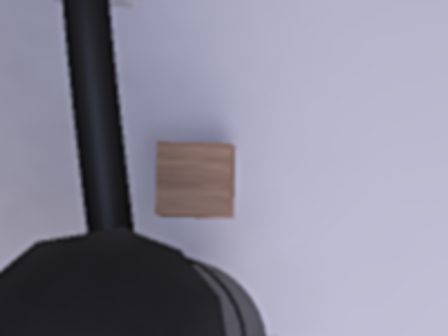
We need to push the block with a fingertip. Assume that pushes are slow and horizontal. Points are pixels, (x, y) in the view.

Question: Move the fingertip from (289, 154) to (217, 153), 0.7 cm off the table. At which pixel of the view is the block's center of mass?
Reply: (195, 180)

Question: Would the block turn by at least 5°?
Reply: Yes
